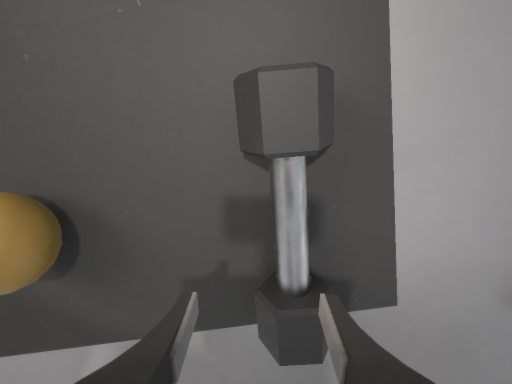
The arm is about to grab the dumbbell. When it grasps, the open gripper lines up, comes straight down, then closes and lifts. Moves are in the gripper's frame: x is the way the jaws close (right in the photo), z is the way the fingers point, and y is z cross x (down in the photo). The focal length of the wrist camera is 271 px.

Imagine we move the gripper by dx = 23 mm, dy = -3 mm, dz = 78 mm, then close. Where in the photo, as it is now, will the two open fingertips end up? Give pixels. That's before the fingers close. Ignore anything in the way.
[255, 223] and [329, 223]

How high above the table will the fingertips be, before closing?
22 mm

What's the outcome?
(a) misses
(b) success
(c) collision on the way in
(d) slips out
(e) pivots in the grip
b
